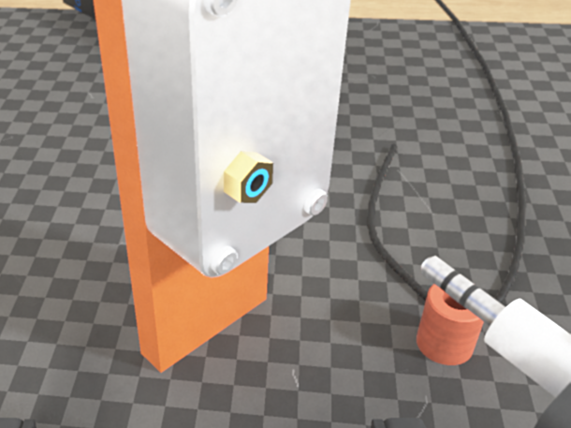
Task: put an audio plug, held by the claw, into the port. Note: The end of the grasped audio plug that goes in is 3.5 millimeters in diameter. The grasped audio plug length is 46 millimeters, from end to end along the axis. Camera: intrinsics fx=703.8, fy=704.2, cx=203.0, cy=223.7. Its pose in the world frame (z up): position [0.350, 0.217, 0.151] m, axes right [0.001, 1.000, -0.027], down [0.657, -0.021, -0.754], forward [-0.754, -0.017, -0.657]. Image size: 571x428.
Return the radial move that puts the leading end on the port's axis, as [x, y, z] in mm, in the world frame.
[0.7, -0.8, -4.1]

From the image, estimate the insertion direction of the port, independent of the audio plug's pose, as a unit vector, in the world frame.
[-0.76, -0.66, 0.00]

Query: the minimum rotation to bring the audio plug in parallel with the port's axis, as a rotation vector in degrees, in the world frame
[2, -2, 5]

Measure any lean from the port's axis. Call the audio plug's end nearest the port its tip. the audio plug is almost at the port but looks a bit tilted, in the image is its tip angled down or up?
its tip is angled up.

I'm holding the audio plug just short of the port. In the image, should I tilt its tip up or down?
Down

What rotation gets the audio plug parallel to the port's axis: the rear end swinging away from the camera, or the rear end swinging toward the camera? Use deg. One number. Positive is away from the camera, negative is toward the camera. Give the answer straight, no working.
+1

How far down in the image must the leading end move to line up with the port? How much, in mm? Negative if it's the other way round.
+3.6

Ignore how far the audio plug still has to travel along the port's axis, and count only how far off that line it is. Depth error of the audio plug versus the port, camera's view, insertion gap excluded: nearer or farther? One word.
nearer

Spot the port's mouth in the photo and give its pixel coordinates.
(257, 182)

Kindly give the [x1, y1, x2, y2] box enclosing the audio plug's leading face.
[420, 257, 432, 270]

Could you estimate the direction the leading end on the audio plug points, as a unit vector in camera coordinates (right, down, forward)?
[-0.59, -0.55, 0.59]

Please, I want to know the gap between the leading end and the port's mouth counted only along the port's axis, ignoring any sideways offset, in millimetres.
35.9 mm

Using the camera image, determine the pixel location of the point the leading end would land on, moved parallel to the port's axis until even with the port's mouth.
(261, 162)
